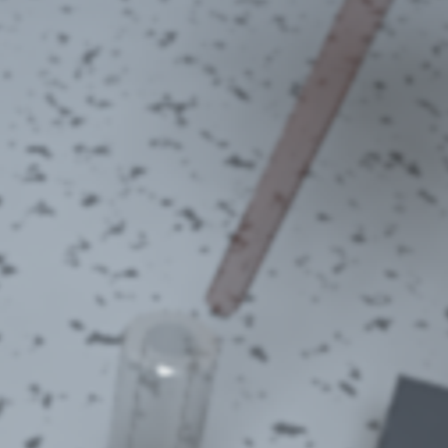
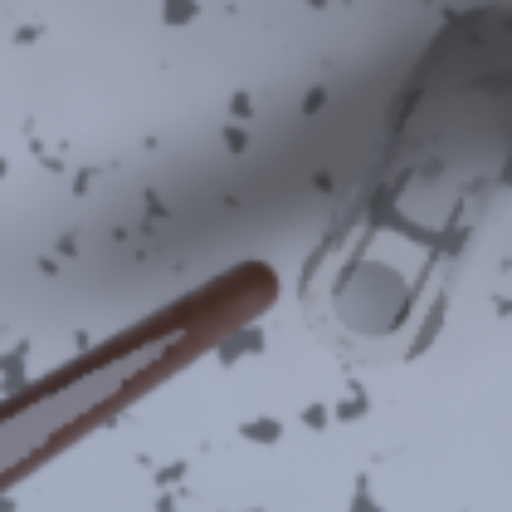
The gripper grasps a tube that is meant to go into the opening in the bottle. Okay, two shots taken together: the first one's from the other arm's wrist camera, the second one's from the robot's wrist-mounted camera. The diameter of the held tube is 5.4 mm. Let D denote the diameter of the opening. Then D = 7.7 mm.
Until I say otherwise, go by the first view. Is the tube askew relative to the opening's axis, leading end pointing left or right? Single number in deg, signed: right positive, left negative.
-10.2
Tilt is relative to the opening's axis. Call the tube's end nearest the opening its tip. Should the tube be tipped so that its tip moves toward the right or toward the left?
Its tip should move toward the right.
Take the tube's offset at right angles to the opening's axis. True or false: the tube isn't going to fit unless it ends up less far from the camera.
True
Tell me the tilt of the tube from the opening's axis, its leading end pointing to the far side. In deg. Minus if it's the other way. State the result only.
8.8
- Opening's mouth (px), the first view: (171, 339)
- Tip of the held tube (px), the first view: (222, 302)
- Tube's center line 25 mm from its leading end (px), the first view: (278, 186)
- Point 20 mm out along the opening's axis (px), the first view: (189, 228)
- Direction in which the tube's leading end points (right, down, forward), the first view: [-0.22, 0.63, 0.75]
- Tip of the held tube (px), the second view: (252, 287)
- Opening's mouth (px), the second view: (371, 299)
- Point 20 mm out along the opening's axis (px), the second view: (327, 376)
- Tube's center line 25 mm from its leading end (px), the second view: (198, 321)
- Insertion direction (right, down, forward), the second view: [0.25, -0.27, 0.93]
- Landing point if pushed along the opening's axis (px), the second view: (254, 283)
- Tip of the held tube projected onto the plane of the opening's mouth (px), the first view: (221, 307)
